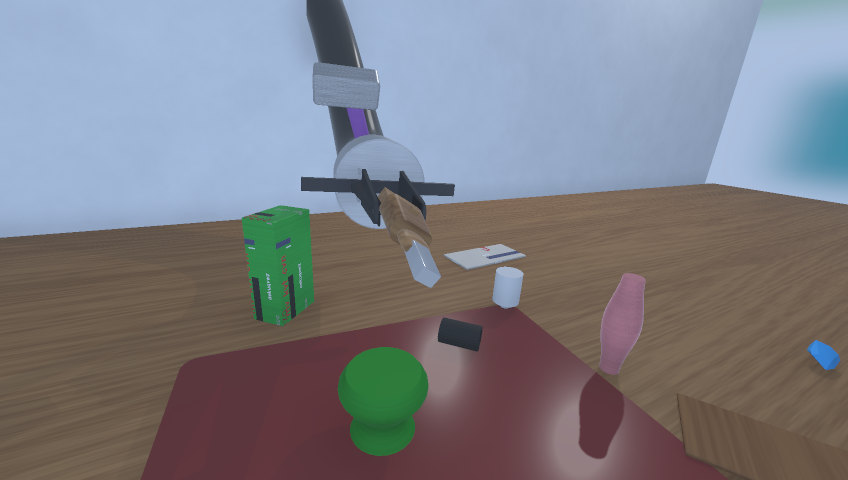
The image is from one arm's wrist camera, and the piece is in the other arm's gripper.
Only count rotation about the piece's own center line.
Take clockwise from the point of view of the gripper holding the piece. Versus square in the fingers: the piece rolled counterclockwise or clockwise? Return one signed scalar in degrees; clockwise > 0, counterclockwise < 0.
-31.9
